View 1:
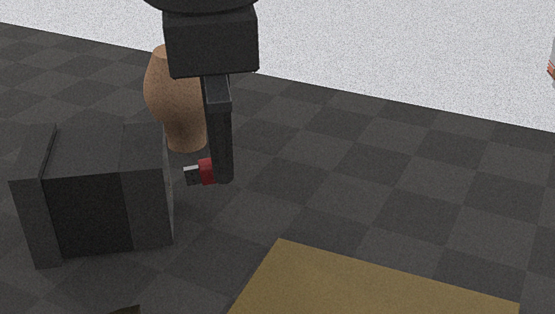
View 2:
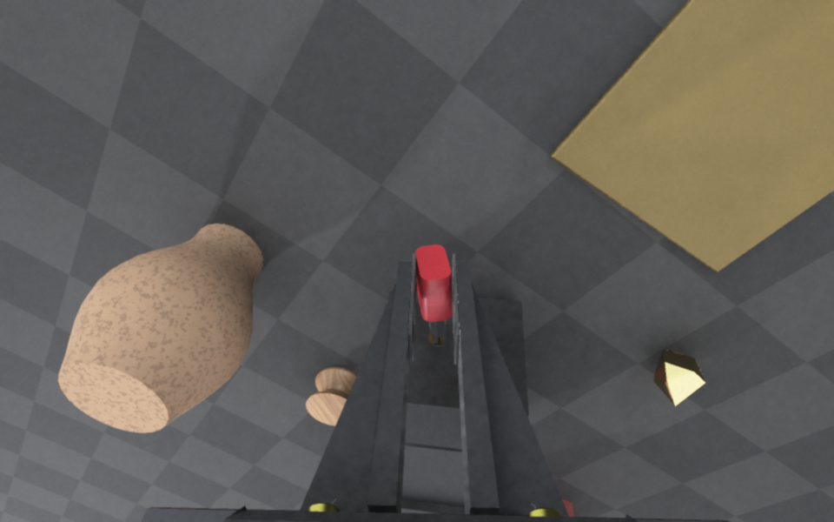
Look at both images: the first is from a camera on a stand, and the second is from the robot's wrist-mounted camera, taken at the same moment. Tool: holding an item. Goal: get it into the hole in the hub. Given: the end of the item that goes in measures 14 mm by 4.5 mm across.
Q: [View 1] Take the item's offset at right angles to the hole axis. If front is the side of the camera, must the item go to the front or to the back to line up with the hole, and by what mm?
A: To the back, 3 mm.
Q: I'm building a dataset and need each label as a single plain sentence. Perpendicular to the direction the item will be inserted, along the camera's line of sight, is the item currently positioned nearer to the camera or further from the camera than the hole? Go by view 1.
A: It is positioned nearer to the camera.
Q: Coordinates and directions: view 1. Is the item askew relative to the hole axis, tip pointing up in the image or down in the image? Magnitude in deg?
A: Down, 5 degrees
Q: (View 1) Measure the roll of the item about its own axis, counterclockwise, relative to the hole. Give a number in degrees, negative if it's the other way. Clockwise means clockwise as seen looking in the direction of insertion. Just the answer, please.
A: 15
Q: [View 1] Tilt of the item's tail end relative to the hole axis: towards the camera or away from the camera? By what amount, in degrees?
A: Towards, 2 degrees
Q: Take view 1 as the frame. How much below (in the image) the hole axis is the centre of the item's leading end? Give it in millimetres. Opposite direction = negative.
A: -5
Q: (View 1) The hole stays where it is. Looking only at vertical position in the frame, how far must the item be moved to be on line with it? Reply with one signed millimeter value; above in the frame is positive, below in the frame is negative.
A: -5 mm
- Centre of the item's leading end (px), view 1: (185, 175)
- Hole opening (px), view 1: (169, 186)
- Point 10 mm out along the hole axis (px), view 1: (186, 184)
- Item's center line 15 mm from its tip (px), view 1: (210, 171)
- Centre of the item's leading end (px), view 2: (435, 321)
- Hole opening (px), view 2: (437, 329)
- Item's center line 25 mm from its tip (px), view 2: (433, 267)
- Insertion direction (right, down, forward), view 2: [0.02, 0.80, 0.60]
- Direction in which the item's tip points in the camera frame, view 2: [0.05, 0.75, 0.66]
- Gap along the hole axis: 10 mm
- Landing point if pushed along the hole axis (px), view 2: (435, 341)
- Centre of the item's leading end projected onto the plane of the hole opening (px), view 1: (168, 177)
